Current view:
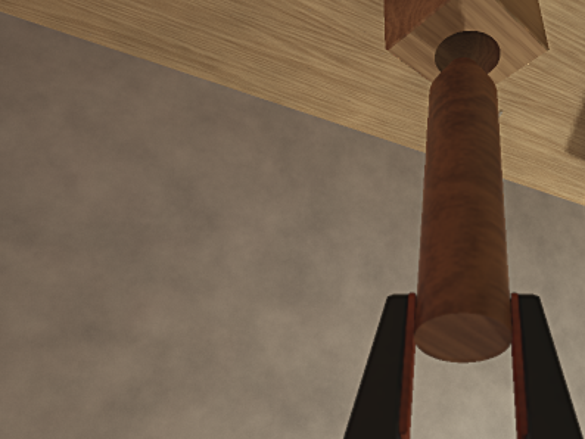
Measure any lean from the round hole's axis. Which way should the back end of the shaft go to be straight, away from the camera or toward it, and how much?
Away from the camera, 12 degrees.

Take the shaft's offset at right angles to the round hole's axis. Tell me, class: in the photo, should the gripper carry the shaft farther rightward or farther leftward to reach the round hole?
It should carry it farther rightward.

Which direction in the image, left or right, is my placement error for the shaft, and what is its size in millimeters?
Left, 1.9 mm

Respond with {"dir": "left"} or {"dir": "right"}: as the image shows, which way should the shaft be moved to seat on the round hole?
{"dir": "right"}

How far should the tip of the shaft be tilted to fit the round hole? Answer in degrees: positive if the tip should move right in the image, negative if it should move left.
-4°

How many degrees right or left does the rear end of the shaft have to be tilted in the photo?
4° right.

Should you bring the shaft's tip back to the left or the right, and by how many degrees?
The left, 4°
